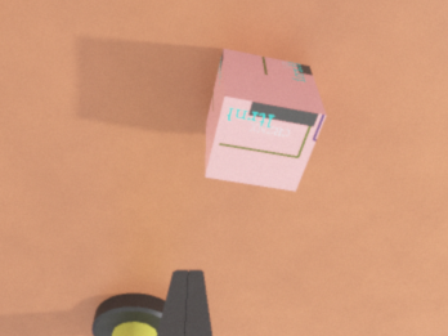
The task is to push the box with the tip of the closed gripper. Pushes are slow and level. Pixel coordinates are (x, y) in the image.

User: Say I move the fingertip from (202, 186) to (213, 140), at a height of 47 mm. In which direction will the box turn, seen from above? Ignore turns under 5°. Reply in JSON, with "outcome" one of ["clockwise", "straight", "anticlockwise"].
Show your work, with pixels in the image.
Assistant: In the image, it goes mostly up.
The center of mass is at (259, 119). Projected to the push's height, it's at (260, 131).
The push's line passes left of the center of mass.
Pushing up, left of the center of mass, turns it clockwise.
Answer: {"outcome": "clockwise"}
